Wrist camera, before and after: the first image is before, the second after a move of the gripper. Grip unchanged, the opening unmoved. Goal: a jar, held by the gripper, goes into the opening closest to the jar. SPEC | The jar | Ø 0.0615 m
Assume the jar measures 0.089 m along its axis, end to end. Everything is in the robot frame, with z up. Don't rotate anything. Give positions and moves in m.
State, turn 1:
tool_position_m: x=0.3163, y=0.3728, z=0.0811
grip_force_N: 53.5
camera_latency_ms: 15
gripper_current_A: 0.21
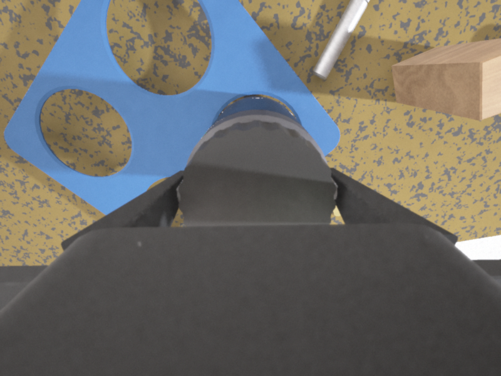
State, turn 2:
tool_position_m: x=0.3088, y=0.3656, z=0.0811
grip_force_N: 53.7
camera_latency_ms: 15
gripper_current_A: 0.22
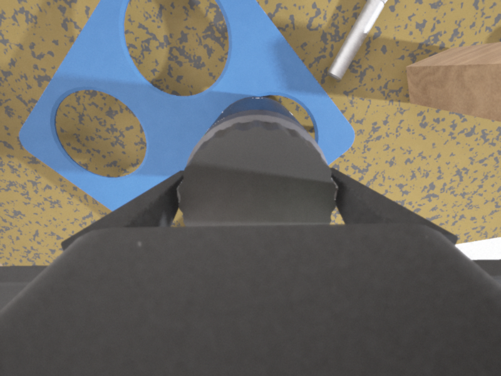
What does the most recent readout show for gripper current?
0.22 A
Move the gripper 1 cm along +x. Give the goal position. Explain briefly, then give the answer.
Now at x=0.3088, y=0.3656, z=0.0811
Move by x=0.0100, y=0.0000, z=0.0000
x: 0.3088 + 0.0100 = 0.3188
y: 0.3656 + 0.0000 = 0.3656
z: 0.0811 + 0.0000 = 0.0811
Answer: x=0.3188, y=0.3656, z=0.0811
